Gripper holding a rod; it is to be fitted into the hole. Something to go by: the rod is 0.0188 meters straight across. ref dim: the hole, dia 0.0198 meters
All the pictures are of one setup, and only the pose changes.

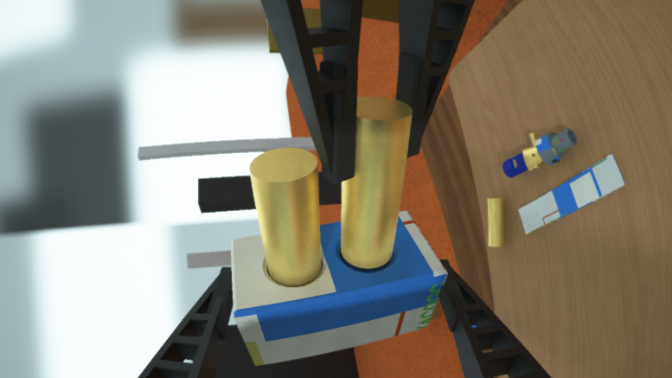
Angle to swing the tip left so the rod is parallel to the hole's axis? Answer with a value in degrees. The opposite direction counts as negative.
0

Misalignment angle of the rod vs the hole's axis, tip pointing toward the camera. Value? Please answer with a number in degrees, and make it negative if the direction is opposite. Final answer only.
0

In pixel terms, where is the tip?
x=366, y=249

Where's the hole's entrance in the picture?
x=366, y=249

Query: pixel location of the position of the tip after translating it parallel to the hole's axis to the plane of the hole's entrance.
x=366, y=249

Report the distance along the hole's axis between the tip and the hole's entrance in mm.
0.1 mm

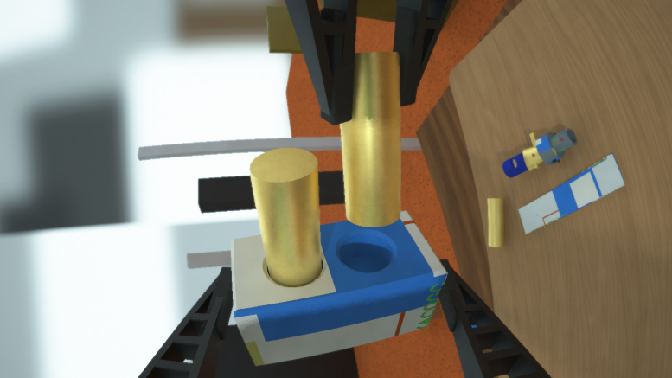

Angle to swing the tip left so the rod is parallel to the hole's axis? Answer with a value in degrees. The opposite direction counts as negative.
6

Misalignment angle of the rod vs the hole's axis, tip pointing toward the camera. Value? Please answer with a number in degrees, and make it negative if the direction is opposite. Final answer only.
12

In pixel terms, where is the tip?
x=373, y=214

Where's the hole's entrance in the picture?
x=366, y=249

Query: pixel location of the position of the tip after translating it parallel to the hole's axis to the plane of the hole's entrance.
x=370, y=242

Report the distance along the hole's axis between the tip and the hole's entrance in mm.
13.5 mm
